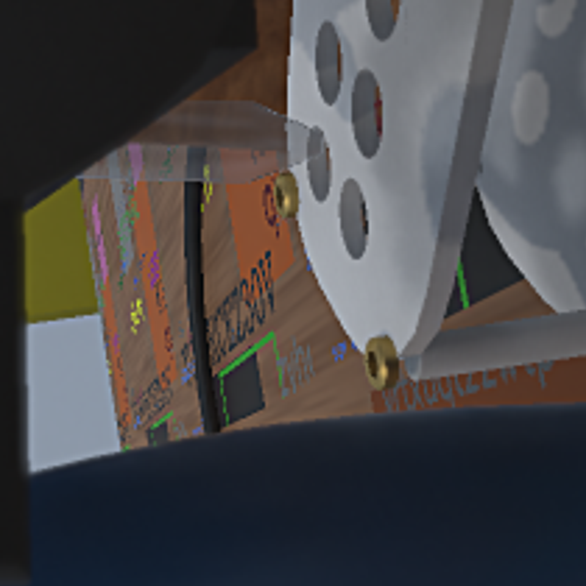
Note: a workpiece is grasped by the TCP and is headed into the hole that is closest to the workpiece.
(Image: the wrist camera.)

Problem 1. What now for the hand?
Swing the workpiece's back end 9 deg toward the bottom of the picture and 24 deg toward the viewer, pivoting on its tip. Shift the workpiece 2 mm toward the top of the picture and 1 mm away from the viewer. Then slide it straight in.
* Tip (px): (323, 144)
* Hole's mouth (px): (366, 114)
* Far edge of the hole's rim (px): (351, 116)
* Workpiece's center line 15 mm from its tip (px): (182, 141)
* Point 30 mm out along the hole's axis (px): (85, 156)
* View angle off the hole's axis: 70 deg
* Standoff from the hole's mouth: 5 mm
